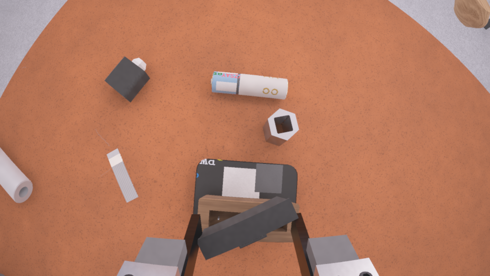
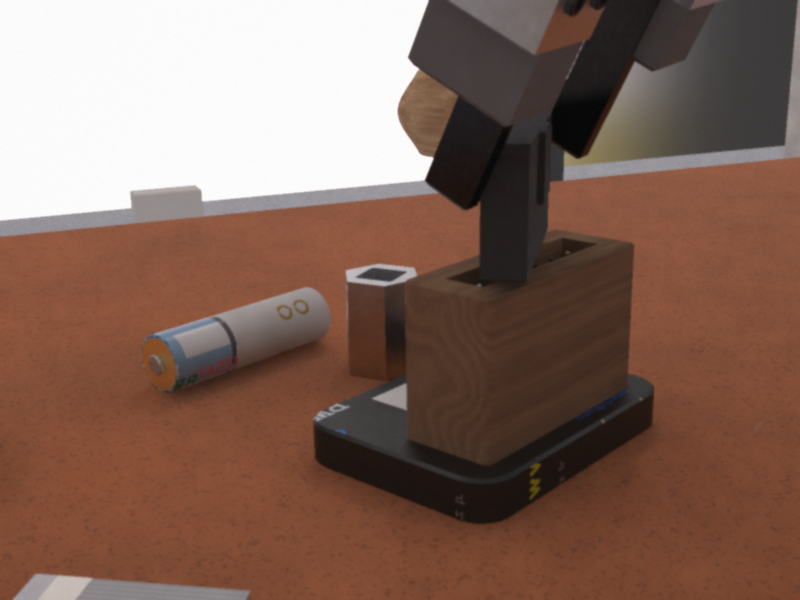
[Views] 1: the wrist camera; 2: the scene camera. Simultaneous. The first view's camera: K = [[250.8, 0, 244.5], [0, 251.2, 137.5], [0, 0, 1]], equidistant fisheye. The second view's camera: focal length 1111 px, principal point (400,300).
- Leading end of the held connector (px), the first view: (244,220)
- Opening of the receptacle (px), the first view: (248,221)
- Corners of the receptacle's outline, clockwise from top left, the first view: (209,210), (288,214), (286,231), (208,227)
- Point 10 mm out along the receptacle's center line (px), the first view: (250,225)
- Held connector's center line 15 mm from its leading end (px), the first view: (246,226)
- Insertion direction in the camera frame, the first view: [-0.06, 0.17, 0.98]
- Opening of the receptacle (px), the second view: (525,260)
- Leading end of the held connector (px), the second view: (516,253)
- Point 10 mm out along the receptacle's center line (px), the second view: (526,210)
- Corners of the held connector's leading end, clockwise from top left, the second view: (507,229), (547,230), (527,282), (479,280)
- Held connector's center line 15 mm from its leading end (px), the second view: (517,177)
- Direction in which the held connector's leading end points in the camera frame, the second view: [0.02, 0.95, 0.30]
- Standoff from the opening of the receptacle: 2 mm
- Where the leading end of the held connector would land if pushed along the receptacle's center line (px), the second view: (516,262)
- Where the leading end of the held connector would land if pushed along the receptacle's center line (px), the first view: (244,220)
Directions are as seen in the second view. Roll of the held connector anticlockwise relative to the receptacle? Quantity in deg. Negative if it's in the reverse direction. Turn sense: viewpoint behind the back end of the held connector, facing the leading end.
+28
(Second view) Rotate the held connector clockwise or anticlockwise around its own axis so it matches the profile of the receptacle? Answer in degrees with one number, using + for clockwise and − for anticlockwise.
+28
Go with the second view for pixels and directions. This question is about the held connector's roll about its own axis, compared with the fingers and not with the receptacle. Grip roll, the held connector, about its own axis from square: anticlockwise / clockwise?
Anticlockwise
